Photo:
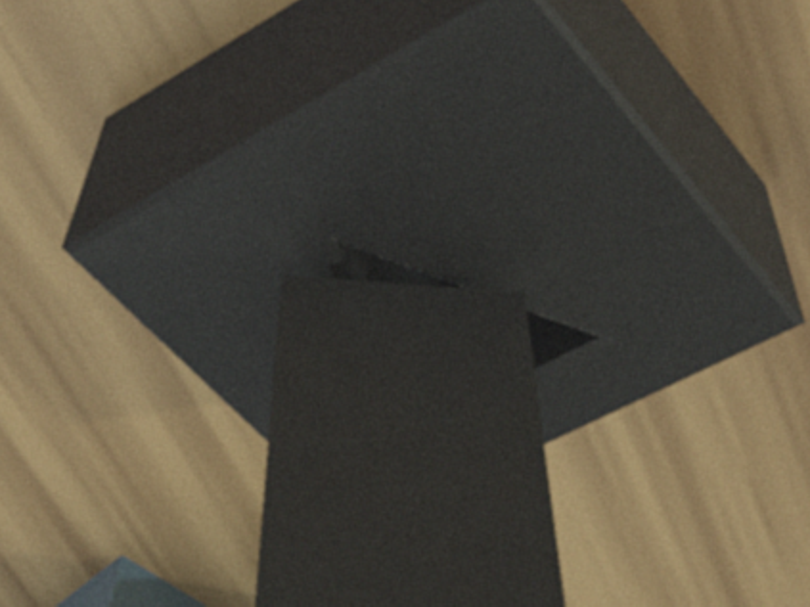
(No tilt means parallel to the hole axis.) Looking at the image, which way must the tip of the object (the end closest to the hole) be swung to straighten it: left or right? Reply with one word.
right

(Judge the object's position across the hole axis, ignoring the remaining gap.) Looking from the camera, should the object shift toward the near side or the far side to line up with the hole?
Far side

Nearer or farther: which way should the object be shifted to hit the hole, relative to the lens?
Farther

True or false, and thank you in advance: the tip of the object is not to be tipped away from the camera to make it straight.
True

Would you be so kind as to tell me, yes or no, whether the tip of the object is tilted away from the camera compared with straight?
Yes

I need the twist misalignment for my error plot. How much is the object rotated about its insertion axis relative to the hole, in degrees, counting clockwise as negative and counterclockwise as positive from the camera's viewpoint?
18°

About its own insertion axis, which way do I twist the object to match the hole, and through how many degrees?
Clockwise, through 18 degrees.

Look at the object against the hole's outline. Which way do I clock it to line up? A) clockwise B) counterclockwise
A

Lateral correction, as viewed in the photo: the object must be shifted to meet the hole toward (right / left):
Right
